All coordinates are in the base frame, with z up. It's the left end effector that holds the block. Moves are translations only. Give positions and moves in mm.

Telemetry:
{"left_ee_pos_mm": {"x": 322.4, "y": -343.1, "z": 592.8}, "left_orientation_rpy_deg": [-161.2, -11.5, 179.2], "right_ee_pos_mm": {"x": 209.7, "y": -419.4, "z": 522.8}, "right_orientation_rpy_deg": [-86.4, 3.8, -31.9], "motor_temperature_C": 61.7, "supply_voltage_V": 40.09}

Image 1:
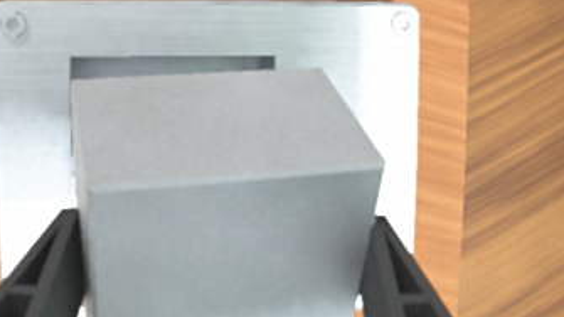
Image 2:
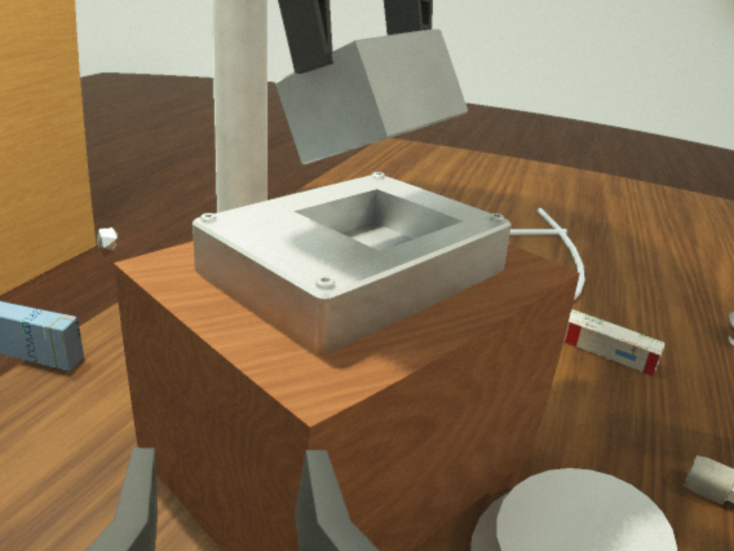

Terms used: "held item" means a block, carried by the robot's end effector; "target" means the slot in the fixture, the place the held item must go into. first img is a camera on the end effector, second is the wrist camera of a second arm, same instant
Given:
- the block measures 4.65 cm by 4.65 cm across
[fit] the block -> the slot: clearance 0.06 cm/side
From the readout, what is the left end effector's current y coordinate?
-343.1
